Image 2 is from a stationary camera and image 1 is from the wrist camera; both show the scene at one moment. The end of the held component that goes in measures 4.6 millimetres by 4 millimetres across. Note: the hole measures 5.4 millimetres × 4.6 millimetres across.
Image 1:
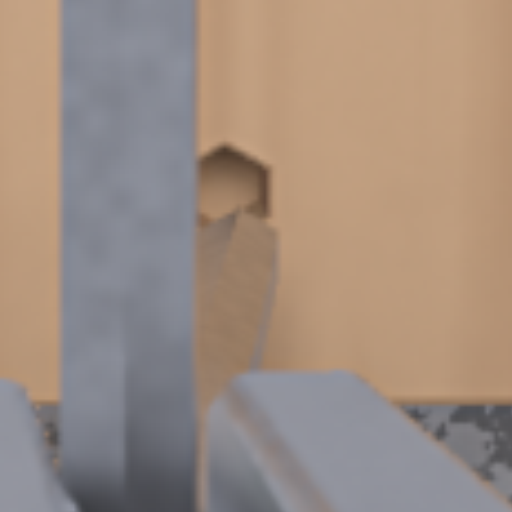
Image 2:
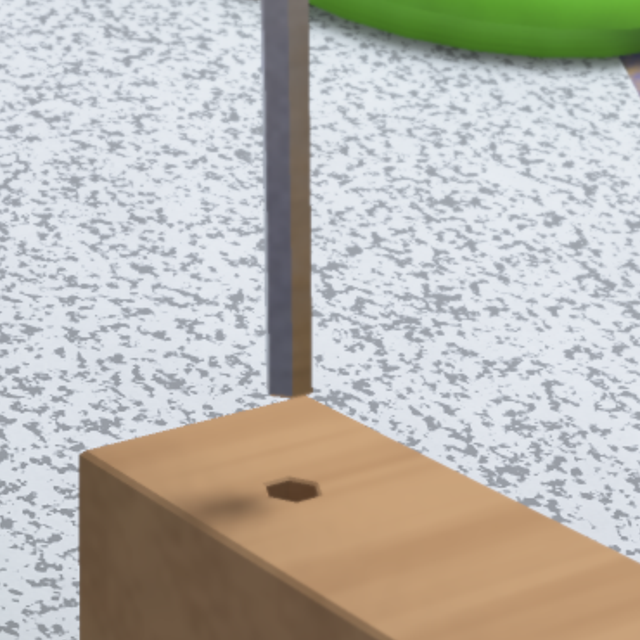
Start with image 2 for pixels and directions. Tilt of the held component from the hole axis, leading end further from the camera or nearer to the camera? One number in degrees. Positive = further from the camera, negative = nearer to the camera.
-7

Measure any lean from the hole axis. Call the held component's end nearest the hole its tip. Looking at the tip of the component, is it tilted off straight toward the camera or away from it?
Toward

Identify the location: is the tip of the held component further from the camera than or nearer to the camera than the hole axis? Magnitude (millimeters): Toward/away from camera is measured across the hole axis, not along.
0.5 mm nearer
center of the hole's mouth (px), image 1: (225, 195)
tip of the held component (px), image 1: (239, 251)
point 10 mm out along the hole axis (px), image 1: (240, 237)
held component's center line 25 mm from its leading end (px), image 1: (211, 357)
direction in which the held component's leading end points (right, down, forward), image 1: [0.22, -0.14, 0.97]
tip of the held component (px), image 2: (289, 393)
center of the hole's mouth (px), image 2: (292, 489)
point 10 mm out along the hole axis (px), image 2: (296, 390)
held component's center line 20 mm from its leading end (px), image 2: (286, 178)
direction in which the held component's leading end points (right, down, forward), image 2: [0.05, 0.97, 0.23]
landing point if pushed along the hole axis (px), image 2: (285, 491)
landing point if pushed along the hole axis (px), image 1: (224, 209)

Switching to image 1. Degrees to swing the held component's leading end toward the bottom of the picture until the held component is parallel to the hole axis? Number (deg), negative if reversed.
-2

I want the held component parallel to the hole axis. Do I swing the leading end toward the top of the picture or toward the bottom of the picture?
up

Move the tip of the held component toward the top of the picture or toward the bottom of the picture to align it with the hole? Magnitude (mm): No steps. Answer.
0.8 mm up

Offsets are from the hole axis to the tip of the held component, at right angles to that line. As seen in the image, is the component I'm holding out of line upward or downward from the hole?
downward
